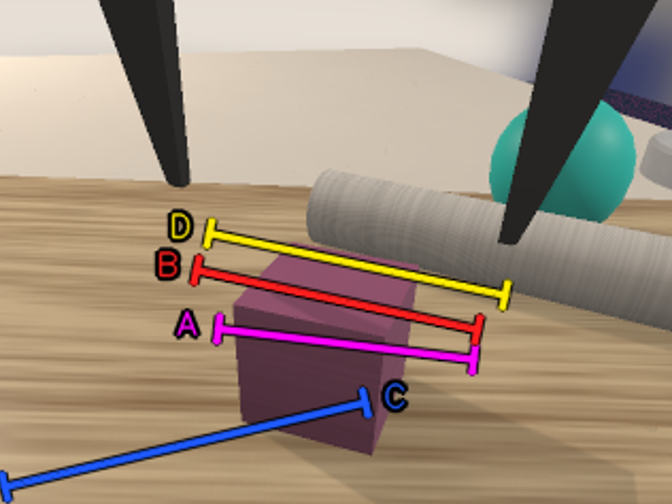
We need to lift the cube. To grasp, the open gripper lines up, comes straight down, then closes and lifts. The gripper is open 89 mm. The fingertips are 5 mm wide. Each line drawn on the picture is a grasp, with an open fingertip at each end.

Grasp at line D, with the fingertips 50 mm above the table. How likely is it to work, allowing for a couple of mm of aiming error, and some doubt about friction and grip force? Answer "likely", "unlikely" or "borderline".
unlikely
